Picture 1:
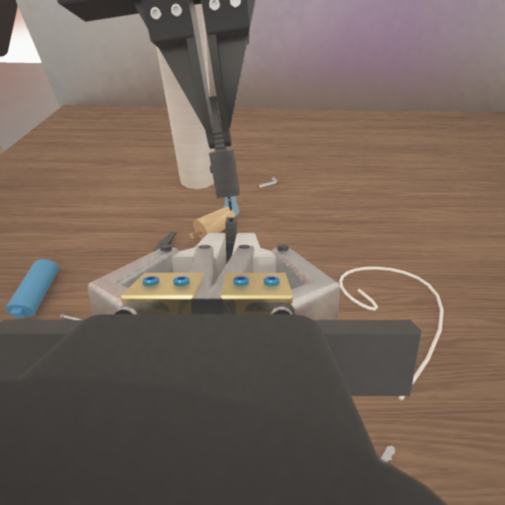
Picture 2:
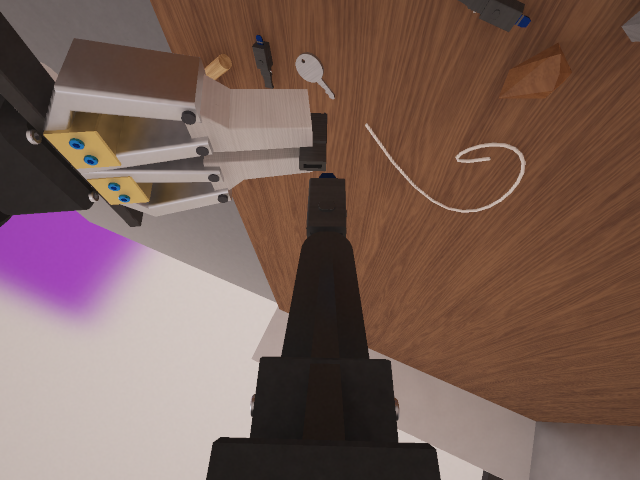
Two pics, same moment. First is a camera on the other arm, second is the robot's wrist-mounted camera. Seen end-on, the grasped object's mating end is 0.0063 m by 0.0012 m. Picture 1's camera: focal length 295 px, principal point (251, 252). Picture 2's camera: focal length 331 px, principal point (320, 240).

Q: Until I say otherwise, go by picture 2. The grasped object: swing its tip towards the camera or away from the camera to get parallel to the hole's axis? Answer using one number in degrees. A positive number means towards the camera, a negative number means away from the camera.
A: 8

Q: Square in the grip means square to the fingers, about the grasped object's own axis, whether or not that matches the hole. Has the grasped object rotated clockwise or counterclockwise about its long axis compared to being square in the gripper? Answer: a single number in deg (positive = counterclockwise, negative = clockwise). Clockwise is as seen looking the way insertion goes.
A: 0

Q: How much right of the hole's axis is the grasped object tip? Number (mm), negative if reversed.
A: 6

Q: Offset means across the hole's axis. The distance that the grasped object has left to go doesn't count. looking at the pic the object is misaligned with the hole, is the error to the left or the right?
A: to the right

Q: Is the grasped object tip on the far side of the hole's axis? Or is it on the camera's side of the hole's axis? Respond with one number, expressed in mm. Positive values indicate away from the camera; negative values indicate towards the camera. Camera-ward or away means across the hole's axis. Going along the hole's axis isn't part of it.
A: 0
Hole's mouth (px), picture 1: (231, 219)
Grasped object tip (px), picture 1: (231, 210)
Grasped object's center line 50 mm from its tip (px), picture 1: (214, 106)
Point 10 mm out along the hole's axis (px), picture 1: (230, 200)
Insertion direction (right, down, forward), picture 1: [0.00, 0.92, 0.39]
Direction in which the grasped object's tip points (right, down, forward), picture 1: [0.13, 0.91, 0.38]
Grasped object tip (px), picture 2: (327, 173)
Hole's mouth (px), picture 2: (312, 166)
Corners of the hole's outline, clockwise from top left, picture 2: (303, 164), (321, 164), (321, 168), (303, 167)
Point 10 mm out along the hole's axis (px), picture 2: (311, 187)
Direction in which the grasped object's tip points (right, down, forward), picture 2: [0.03, -0.81, 0.58]
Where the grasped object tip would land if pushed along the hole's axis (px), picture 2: (327, 166)
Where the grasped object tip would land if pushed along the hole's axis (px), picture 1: (231, 216)
